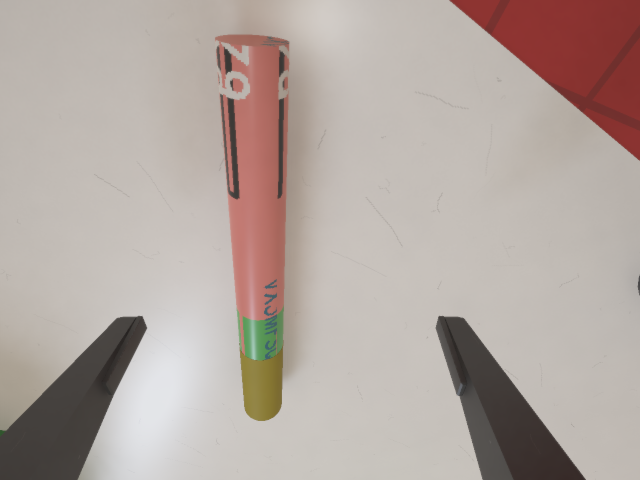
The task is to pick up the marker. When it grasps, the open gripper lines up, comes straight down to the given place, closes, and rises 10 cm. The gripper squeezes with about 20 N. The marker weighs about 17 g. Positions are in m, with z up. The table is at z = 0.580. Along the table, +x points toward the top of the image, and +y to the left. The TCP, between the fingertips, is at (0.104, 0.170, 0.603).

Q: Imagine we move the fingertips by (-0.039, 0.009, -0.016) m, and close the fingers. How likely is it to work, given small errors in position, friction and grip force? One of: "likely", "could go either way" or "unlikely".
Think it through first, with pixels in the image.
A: Open fingertips: (164, 358) and (384, 358)
Their height above the table: 0.007 m
Way in: clear.
The fingers overlap it by 0.009 m from their tips.
Width at the pads: 0.016 m
Once gripped, the pads press on it head-on.
Weight: about 17 g
Center of mass: (259, 282), 0.040 m horizontally from the middle of where it's gripped
The pads can hold that.
Answer: likely

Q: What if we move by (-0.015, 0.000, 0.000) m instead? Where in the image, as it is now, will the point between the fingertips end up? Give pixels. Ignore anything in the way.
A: (292, 354)

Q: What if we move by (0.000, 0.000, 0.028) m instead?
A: (281, 411)
